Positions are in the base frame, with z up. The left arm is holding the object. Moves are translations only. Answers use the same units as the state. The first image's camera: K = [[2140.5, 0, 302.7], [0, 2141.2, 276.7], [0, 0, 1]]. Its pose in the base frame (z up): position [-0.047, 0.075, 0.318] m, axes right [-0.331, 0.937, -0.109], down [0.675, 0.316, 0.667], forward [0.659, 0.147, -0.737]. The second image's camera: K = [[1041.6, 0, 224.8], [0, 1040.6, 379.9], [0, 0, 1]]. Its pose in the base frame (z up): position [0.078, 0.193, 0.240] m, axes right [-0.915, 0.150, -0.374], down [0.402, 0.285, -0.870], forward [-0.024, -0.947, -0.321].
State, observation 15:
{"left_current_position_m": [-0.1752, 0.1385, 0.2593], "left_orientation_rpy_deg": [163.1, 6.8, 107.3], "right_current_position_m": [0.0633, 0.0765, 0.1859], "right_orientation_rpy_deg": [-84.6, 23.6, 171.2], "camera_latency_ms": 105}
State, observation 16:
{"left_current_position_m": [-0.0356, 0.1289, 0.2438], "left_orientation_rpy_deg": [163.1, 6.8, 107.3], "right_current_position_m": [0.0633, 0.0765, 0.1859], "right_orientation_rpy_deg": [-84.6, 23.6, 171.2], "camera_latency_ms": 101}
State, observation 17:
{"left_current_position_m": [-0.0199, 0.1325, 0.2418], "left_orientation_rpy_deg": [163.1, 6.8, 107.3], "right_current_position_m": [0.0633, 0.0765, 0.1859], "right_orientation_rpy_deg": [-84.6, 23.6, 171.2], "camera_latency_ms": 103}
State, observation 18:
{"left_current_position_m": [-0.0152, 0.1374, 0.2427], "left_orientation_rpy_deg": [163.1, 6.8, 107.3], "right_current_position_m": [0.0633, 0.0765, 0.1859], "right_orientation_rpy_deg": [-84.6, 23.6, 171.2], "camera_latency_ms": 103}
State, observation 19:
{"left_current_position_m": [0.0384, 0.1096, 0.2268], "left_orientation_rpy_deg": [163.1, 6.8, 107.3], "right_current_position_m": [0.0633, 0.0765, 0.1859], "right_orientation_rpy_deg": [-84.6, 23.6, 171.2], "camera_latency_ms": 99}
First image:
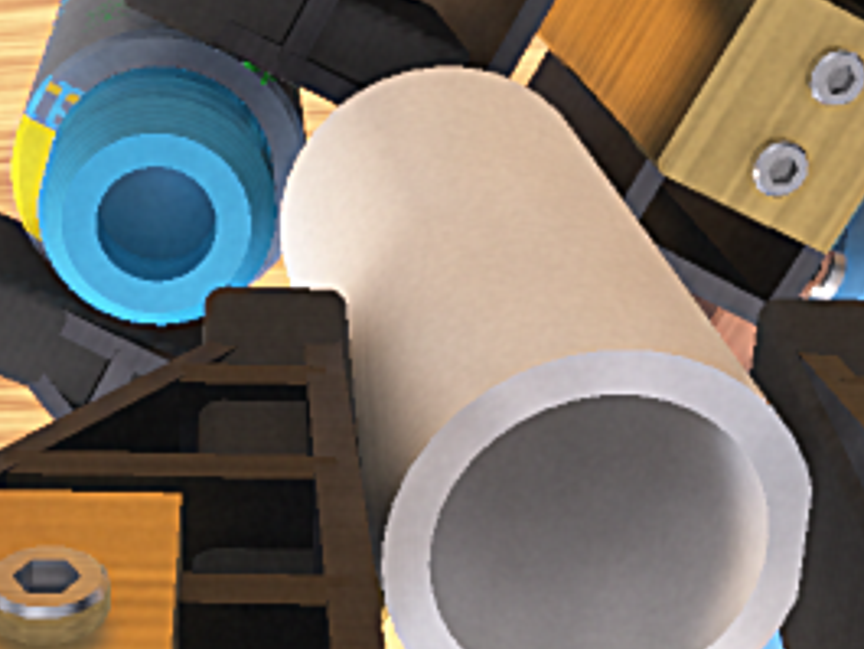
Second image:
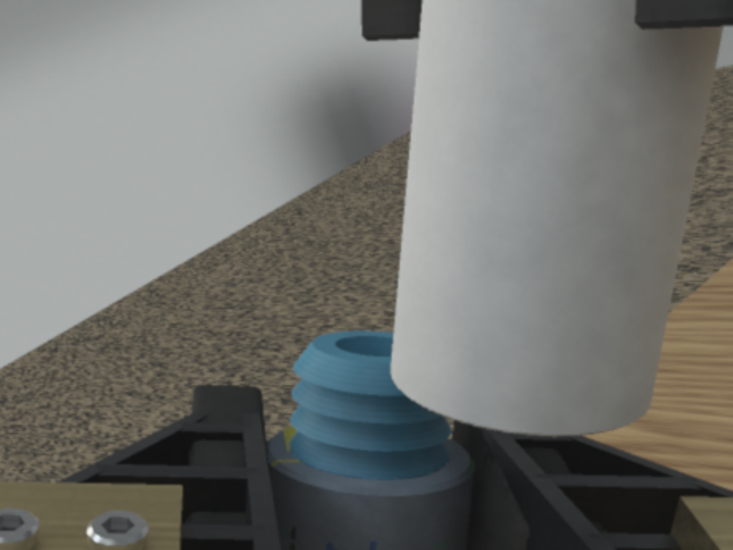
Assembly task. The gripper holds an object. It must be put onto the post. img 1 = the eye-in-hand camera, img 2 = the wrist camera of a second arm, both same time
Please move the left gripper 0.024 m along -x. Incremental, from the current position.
[-0.0240, 0.0000, 0.0000]
